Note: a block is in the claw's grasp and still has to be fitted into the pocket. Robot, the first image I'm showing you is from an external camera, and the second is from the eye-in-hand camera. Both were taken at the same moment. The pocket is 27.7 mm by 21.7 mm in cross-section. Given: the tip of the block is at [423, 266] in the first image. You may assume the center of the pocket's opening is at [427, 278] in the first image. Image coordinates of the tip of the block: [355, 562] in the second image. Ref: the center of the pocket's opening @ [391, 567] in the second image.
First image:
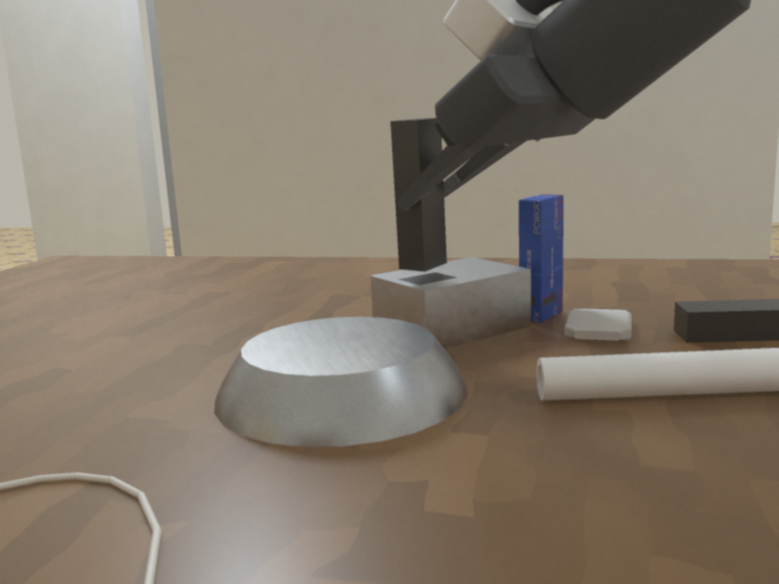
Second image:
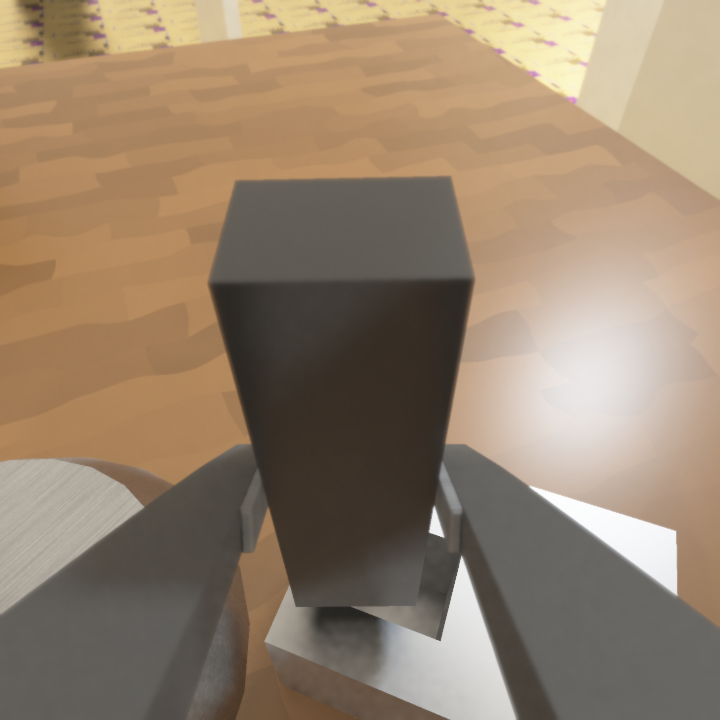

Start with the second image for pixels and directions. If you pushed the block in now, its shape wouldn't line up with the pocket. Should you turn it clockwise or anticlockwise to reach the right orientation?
Turn it clockwise.

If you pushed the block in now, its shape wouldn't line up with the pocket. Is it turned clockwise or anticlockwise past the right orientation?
It's turned anticlockwise past it.

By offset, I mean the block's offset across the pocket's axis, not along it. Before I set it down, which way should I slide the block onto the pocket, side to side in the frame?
Right

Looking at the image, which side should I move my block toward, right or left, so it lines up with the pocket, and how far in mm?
Right, 8 mm

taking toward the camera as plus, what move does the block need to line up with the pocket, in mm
-3 mm

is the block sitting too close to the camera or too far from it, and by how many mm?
too close to the camera, 3 mm

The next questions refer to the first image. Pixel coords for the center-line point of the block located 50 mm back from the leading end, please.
[418, 177]

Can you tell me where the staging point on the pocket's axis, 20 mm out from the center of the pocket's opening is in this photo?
[426, 244]

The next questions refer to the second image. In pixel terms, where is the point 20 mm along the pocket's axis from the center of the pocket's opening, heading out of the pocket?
[396, 526]

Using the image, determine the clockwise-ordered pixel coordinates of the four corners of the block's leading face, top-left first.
[301, 523], [409, 522], [415, 606], [295, 607]

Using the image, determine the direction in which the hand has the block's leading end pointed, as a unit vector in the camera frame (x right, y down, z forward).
[0.02, 0.68, 0.74]

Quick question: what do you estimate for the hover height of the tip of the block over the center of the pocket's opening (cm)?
0.9 cm

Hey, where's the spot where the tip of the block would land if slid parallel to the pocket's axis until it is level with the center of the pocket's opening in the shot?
[355, 579]

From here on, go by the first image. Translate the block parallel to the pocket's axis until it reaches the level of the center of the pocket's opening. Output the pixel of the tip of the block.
[423, 281]
